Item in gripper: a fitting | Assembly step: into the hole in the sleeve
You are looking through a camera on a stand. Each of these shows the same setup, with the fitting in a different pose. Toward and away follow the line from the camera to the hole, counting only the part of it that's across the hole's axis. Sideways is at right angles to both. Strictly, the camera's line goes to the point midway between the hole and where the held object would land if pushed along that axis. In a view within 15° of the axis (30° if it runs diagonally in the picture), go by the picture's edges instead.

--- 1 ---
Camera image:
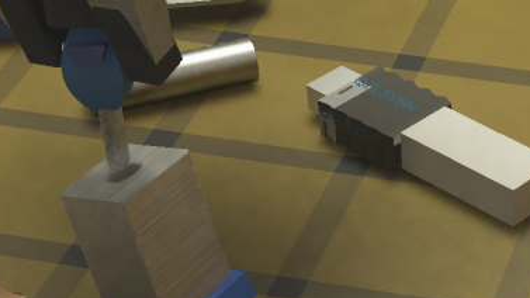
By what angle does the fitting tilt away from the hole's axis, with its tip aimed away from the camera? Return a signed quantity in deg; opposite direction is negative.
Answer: -1
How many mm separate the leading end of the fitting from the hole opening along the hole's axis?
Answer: 1.9 mm

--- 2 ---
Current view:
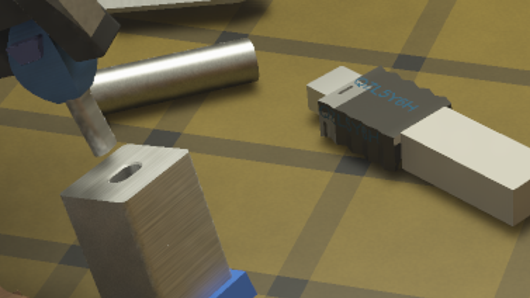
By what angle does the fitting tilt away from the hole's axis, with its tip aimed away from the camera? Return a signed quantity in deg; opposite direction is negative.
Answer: -8
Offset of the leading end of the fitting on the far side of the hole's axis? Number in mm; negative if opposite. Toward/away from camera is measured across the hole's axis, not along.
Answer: 6.8
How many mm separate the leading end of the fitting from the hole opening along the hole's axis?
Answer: 2.8 mm

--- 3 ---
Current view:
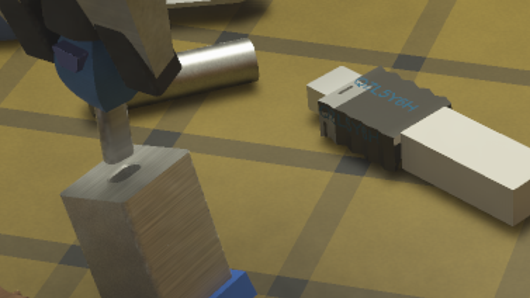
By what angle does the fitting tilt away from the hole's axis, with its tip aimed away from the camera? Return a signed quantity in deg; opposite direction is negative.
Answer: 10
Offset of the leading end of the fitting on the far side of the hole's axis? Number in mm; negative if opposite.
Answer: 0.2
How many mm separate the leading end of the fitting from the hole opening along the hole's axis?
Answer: 3.4 mm

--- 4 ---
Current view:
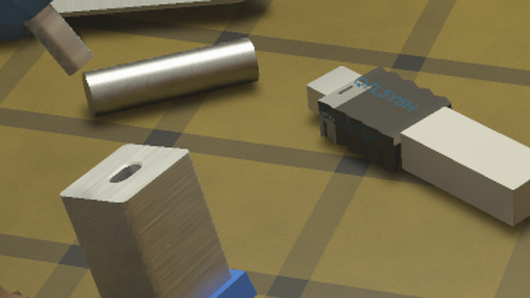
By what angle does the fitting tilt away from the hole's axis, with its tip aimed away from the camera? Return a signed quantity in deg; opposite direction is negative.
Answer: -14
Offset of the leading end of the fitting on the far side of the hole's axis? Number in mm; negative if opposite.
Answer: -1.7
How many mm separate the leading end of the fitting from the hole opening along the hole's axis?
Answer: 23.6 mm
